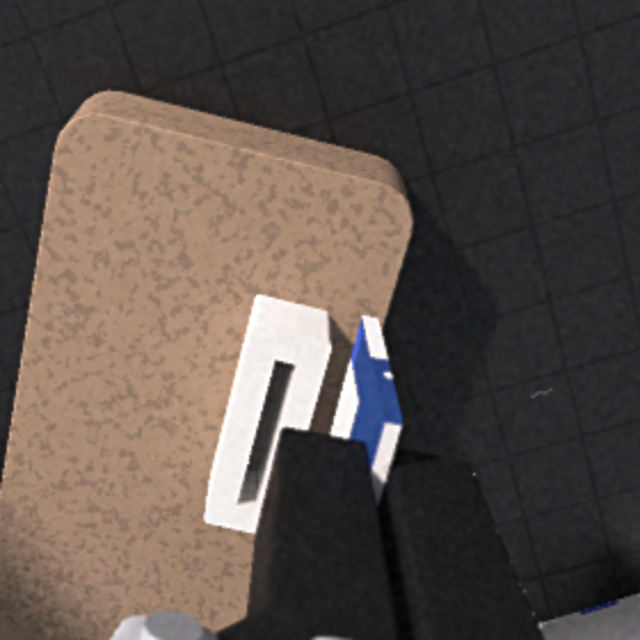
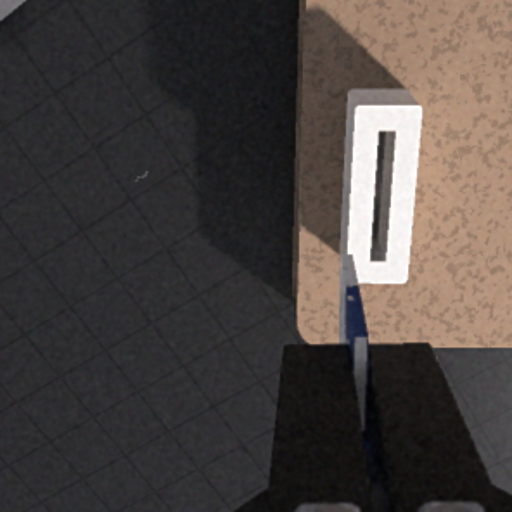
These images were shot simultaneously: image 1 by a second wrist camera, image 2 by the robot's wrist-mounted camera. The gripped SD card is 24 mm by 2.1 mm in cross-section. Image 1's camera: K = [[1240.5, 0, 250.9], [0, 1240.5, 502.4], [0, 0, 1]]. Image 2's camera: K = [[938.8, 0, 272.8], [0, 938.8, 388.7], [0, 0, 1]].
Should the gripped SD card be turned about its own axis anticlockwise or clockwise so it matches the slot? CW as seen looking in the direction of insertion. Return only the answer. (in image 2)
clockwise
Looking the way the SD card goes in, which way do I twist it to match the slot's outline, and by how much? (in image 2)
Clockwise, 2°
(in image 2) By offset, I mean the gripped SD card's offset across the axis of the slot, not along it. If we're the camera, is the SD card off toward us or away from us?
away from us
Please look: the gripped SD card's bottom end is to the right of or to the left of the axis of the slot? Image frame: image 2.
left
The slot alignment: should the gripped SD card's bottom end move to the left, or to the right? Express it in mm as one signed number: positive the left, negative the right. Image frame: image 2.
-12.8
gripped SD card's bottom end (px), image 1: [347, 399]
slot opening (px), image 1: [265, 436]
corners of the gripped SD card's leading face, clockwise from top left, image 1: [362, 314], [377, 318], [334, 478], [319, 475]
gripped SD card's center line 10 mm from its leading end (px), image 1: [352, 432]
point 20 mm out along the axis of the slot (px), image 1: [261, 499]
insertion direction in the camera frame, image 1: [0.04, -0.48, 0.88]
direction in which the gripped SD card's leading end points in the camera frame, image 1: [0.00, -0.49, 0.87]
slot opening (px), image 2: [382, 198]
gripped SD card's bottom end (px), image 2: [345, 317]
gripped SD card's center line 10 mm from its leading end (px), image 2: [348, 342]
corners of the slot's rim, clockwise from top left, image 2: [378, 130], [396, 130], [386, 262], [369, 262]
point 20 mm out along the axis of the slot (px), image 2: [398, 235]
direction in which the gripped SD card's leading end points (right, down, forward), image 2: [0.00, -0.49, 0.87]
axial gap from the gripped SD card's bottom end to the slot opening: 17.4 mm
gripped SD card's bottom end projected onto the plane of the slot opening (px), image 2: [336, 280]
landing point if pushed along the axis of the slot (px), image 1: [343, 351]
